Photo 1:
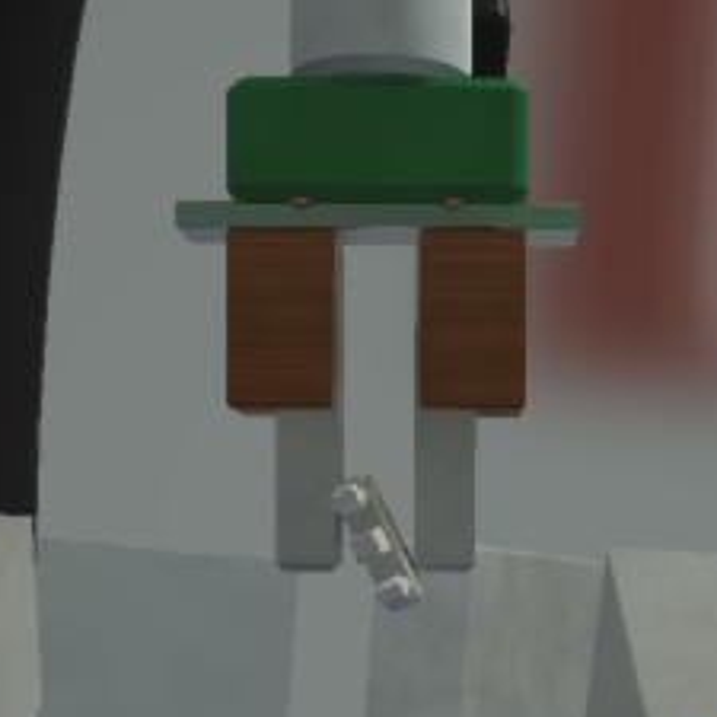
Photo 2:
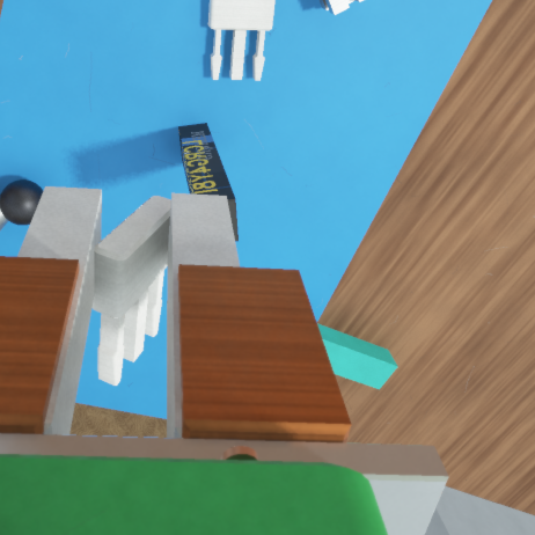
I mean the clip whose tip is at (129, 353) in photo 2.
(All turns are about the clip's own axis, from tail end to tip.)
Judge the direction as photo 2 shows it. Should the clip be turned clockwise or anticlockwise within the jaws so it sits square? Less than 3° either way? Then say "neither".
anticlockwise
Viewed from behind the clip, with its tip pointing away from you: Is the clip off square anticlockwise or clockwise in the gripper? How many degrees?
26° clockwise
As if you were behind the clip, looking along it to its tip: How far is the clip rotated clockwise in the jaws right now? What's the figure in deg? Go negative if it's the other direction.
26
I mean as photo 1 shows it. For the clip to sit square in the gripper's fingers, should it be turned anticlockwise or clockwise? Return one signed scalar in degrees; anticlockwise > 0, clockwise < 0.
-26
